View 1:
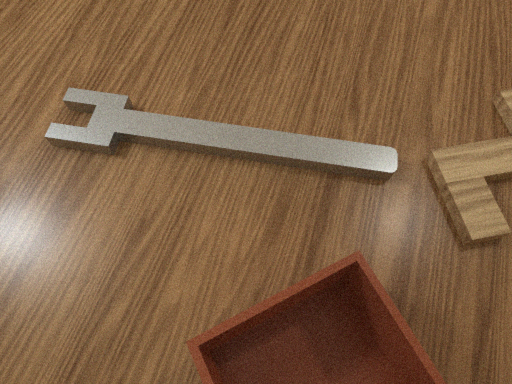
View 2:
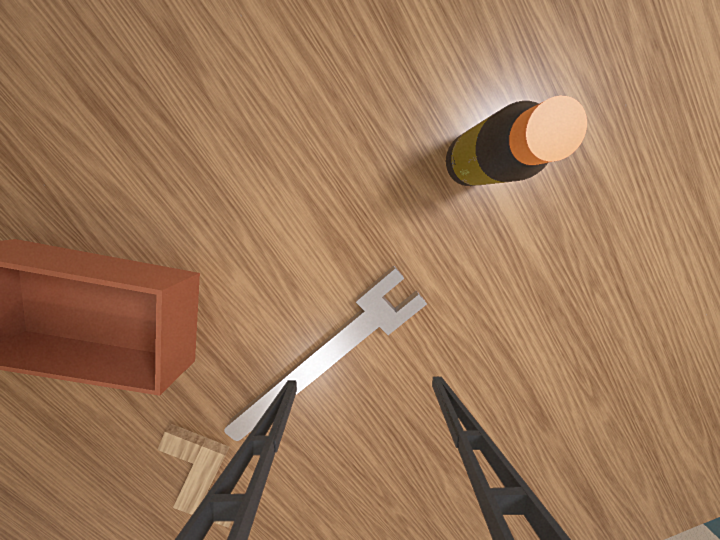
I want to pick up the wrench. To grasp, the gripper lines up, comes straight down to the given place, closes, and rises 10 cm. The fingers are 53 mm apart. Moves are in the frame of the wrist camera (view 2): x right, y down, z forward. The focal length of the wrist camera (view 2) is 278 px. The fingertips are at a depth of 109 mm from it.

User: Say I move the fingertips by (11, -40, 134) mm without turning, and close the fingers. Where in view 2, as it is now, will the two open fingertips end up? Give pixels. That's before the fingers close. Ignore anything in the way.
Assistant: (344, 276) and (404, 274)

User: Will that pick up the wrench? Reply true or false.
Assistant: false

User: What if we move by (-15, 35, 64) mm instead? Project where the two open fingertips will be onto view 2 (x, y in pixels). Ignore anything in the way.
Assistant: (296, 398) and (381, 396)

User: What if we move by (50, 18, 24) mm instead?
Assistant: (412, 402) and (522, 399)

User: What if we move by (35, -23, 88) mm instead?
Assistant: (374, 301) and (448, 299)

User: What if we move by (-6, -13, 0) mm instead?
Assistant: (282, 351) and (417, 348)

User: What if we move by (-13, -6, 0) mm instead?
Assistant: (265, 368) and (400, 365)

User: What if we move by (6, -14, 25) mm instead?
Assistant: (321, 333) and (431, 330)

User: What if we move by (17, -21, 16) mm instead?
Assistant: (343, 324) and (461, 321)

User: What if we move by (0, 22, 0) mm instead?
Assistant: (297, 439) and (432, 436)
